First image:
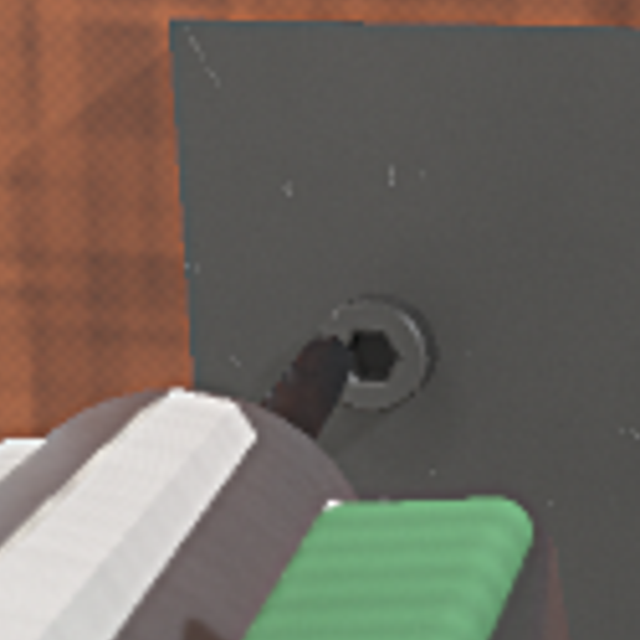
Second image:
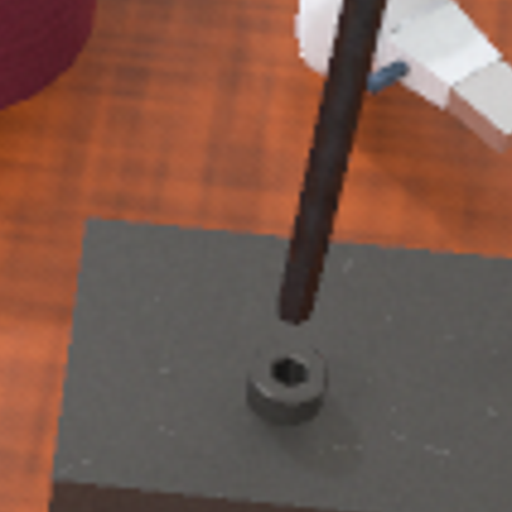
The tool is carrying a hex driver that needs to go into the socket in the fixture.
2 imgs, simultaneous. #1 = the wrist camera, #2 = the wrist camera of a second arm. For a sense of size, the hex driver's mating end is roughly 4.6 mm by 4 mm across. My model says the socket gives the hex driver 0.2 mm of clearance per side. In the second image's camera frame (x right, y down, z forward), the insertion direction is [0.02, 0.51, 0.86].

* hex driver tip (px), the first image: [329, 360]
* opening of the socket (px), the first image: [369, 357]
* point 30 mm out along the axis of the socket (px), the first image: [289, 409]
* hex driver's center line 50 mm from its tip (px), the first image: [256, 470]
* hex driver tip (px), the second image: [293, 314]
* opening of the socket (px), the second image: [290, 370]
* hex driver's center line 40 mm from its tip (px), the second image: [354, 46]
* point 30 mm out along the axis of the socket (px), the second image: [329, 216]
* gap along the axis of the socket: 12.5 mm
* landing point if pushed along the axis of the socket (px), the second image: [278, 373]
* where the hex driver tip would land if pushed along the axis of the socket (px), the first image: [359, 341]
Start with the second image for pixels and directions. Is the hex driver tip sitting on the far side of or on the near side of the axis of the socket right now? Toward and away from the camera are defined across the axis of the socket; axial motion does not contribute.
near side
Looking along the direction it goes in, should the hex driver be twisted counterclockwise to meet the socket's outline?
No.
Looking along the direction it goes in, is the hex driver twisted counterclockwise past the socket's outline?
Yes.
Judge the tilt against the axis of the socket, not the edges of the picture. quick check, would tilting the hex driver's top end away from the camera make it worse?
yes
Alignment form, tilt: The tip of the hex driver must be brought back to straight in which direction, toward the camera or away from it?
The tip must be brought back 7° away from the camera.
